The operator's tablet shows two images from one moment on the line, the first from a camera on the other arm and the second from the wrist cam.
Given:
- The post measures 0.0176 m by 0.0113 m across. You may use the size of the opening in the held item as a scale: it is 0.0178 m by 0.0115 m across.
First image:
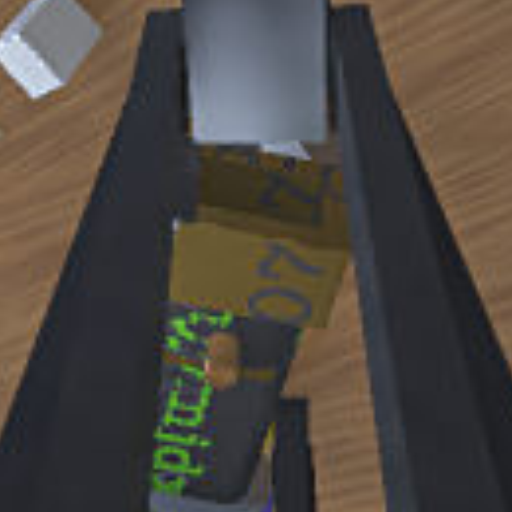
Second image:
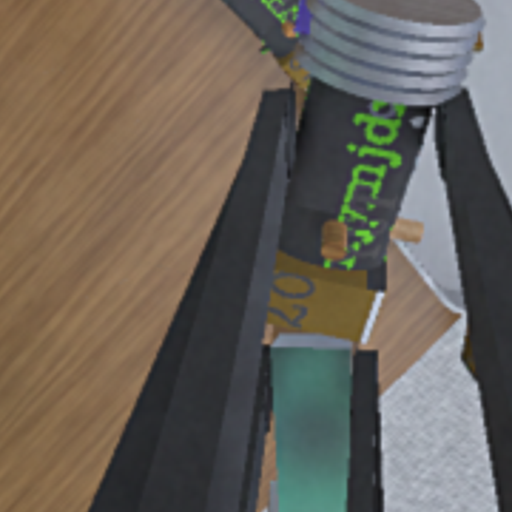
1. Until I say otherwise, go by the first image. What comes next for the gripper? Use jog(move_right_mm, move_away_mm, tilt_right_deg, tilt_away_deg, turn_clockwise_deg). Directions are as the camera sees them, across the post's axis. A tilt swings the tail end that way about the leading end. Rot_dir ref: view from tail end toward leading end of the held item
jog(0.4, 4.3, 15, 10, 0)
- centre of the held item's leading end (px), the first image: (261, 190)
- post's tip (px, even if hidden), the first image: (261, 122)
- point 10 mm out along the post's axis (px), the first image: (263, 171)
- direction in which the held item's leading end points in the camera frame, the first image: [0.18, -0.82, -0.54]
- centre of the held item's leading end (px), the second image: (310, 299)
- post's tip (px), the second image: (311, 324)
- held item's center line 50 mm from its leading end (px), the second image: (366, 107)
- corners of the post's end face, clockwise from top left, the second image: (282, 315), (342, 315), (342, 334), (279, 334)
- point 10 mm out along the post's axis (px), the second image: (310, 286)
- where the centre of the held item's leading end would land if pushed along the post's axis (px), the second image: (311, 336)
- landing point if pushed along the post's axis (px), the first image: (259, 145)
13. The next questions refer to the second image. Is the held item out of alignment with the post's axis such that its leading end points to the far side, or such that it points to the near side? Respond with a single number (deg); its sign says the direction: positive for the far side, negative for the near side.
12
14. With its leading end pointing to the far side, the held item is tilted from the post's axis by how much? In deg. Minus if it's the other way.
12
